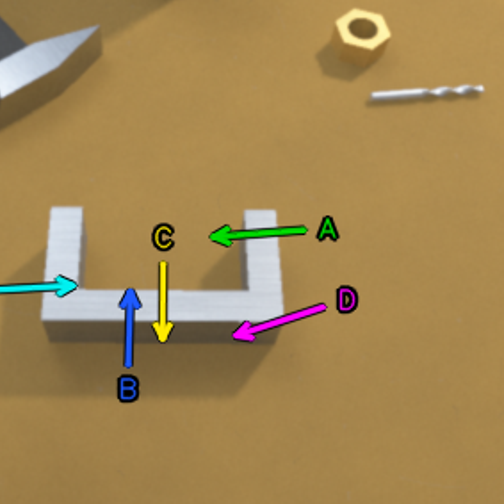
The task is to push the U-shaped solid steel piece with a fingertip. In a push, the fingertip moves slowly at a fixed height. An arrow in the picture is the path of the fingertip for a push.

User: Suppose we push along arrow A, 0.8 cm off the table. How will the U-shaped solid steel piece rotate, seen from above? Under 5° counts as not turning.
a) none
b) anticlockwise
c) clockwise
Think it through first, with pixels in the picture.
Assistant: The push goes from (303, 230) to (213, 236).
In the picture, it goes mostly left.
The center of mass is at (163, 292). Projected to the push's height, it's at (162, 298).
The push's line passes above the center of mass.
Pushing left, above the center of mass, turns it counterclockwise.
Answer: b
